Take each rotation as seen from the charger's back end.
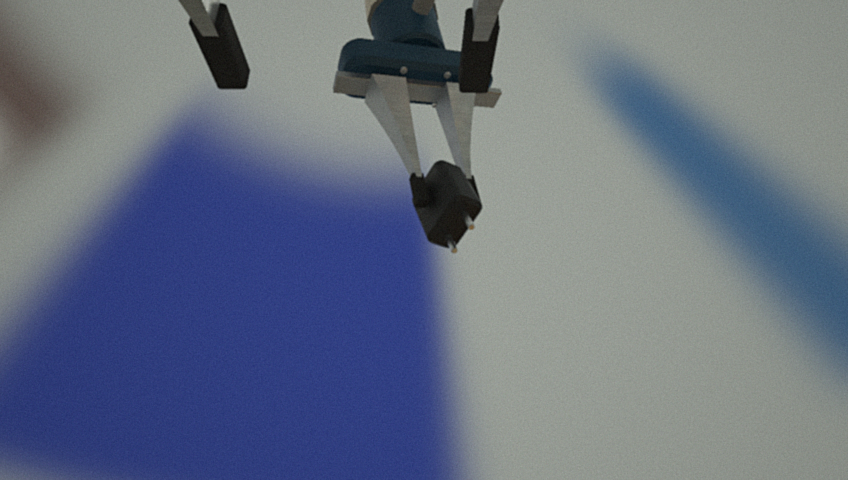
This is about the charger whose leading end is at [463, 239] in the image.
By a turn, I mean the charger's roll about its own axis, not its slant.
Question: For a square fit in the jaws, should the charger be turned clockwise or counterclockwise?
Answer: clockwise
